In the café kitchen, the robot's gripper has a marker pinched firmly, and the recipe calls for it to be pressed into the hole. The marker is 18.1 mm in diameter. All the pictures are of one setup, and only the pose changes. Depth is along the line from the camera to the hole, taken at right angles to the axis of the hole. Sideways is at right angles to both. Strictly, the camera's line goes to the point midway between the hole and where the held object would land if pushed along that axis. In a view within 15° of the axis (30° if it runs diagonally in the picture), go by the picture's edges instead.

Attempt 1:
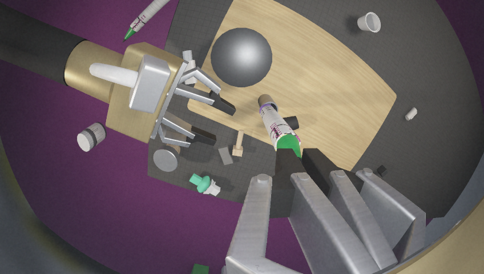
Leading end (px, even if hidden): (266, 110)
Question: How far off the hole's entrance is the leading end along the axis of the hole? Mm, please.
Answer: Unclear at this size: roughly 0 to 18 mm. A closer look would help.

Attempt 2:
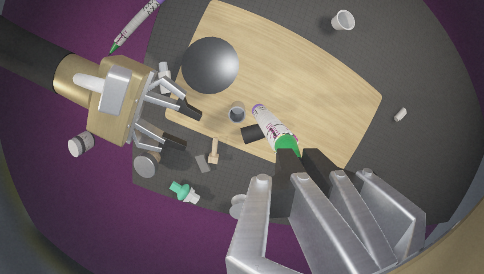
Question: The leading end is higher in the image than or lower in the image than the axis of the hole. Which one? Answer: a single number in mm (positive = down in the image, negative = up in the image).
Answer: -6.5
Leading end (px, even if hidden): (258, 110)
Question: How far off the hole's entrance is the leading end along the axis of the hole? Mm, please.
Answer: Unclear from nearly end-on: roughly 0 to 19 mm. A side view would settle it.

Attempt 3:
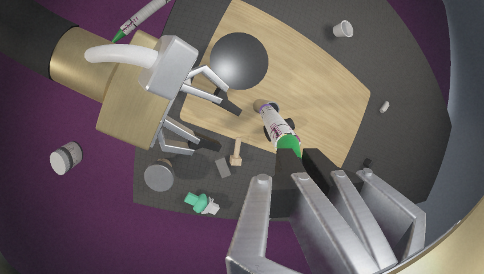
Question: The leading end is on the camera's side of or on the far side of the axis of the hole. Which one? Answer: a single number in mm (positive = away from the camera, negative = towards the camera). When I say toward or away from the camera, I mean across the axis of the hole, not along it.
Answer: -8.9
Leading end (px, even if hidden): (266, 110)
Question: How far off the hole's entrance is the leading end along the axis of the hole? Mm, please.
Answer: Unclear at this size: roughly 0 to 20 mm. A closer look would help.

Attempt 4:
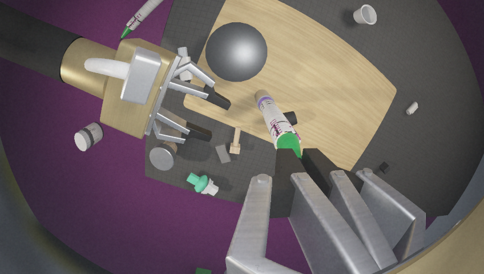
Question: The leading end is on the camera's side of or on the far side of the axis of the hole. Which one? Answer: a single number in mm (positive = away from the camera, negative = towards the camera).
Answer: -0.3
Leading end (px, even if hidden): (266, 103)
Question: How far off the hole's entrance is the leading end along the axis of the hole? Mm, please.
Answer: Unclear at this size: roughly 0 to 15 mm. A closer look would help.

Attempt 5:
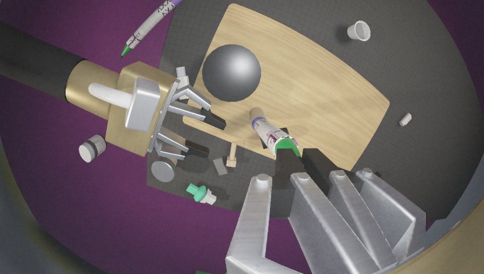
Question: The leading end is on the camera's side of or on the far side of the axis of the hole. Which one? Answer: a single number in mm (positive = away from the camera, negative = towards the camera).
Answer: -1.8
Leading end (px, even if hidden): (260, 124)
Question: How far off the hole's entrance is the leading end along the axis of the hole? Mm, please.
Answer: Unclear at this size: roughly 1 to 25 mm. A closer look would help.

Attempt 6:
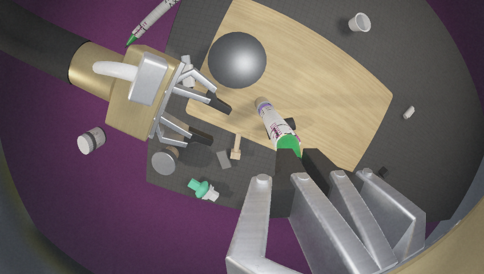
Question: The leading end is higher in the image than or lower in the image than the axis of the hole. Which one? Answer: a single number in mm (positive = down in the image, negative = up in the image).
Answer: 0.0
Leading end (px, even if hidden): (266, 110)
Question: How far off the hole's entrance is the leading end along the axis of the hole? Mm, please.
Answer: Unclear from nearly end-on: roughly 0 to 23 mm. A side view would settle it.

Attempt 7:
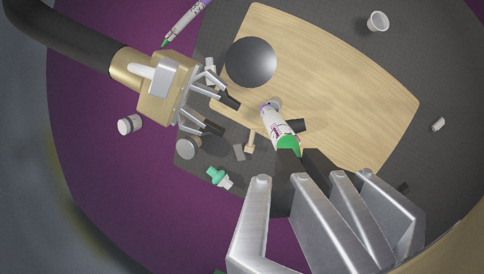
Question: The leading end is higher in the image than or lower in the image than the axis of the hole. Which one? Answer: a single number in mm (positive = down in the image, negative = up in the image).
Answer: -1.2
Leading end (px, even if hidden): (266, 110)
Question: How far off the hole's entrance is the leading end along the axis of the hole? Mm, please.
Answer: Unclear from nearly end-on: roughly 16 to 41 mm. A side view would settle it.

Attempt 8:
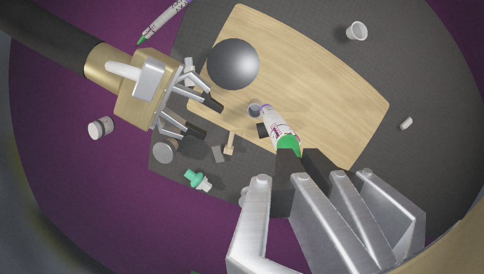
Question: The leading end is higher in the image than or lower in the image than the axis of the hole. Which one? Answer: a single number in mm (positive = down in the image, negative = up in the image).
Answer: -6.4
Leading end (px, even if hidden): (266, 110)
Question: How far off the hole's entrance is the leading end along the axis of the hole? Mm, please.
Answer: Unclear from nearly end-on: roughly 18 to 44 mm. A side view would settle it.
